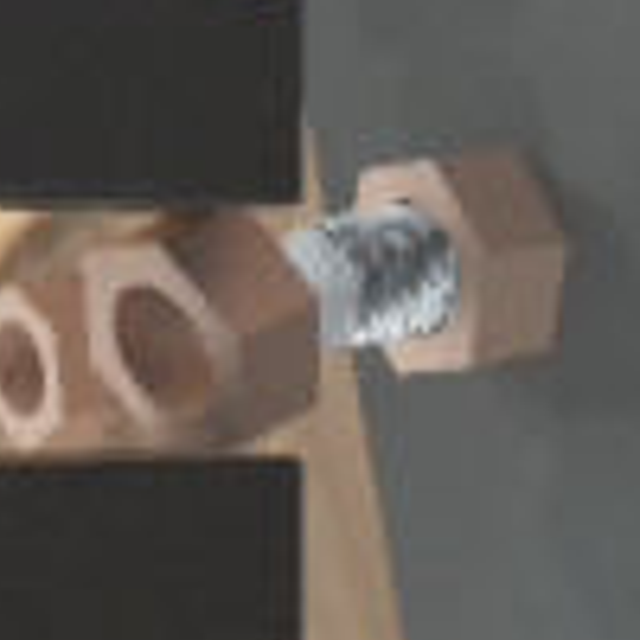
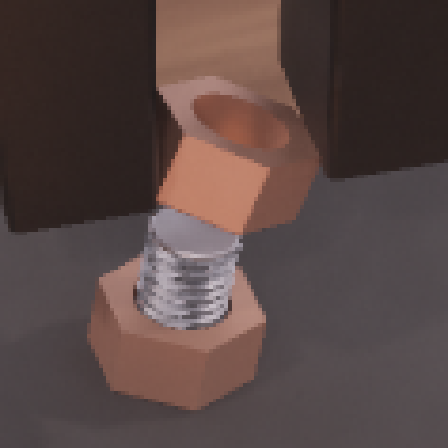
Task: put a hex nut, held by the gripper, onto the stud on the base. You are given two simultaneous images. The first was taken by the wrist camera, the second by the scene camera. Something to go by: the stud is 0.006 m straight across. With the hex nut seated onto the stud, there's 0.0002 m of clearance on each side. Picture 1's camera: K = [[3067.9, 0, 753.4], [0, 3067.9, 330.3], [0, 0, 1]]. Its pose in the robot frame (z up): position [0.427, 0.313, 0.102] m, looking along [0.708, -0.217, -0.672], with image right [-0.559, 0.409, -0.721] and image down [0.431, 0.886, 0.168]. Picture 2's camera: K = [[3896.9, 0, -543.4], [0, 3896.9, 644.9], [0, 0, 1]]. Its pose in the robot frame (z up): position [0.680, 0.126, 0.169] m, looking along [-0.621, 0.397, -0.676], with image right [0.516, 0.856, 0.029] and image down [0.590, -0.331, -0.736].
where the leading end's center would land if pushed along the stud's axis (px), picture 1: (309, 293)
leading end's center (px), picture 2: (210, 190)
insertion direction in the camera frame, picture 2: [-0.03, 0.74, 0.68]
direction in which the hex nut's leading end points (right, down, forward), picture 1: [0.62, -0.40, 0.68]
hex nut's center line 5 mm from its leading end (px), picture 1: (163, 350)
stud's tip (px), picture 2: (195, 228)
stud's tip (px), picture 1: (314, 287)
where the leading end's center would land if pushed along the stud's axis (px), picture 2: (201, 233)
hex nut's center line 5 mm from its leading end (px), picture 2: (240, 122)

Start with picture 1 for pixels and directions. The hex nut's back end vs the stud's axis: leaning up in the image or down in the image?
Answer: down

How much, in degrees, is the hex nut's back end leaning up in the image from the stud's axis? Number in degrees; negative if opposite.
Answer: -14.1
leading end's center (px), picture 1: (248, 305)
